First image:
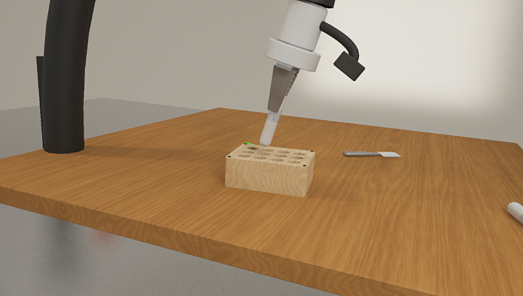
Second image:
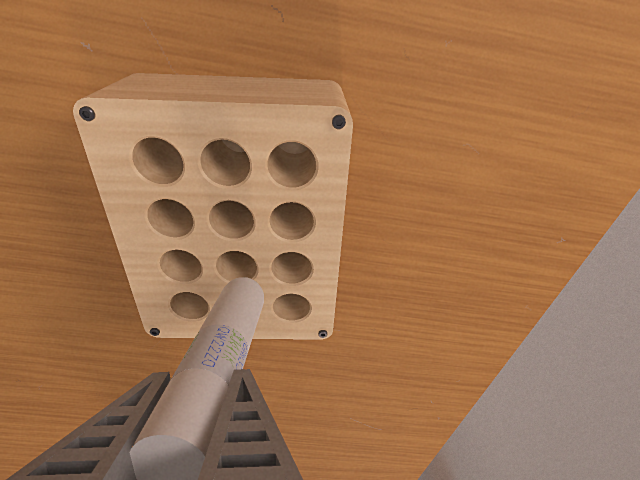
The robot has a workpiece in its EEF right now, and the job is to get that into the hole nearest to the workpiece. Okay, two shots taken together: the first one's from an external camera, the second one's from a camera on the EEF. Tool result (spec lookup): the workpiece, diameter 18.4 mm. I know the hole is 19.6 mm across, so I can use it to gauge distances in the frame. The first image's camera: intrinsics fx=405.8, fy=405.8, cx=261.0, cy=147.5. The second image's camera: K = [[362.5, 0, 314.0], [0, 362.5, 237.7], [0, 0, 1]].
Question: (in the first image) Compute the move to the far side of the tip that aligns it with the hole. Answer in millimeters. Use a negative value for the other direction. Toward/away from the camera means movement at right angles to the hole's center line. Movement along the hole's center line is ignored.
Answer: 6.7

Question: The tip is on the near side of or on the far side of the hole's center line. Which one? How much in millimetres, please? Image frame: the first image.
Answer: 6.7 mm to the near side

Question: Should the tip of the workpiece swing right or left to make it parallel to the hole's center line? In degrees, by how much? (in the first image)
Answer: 15 deg right

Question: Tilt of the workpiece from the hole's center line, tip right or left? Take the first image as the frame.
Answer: left
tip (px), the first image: (263, 146)
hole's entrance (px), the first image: (264, 153)
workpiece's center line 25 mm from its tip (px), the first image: (268, 131)
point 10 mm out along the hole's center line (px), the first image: (264, 147)
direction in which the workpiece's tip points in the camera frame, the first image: [-0.32, 0.92, 0.23]
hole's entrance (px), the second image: (236, 268)
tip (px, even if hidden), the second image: (246, 288)
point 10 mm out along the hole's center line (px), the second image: (232, 282)
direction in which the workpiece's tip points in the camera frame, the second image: [0.03, -0.33, 0.94]
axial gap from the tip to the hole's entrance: 13.9 mm
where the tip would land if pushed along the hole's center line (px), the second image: (250, 269)
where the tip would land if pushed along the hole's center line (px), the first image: (263, 154)

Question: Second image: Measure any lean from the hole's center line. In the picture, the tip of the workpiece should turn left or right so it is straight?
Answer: left

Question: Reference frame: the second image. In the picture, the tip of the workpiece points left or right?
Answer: right
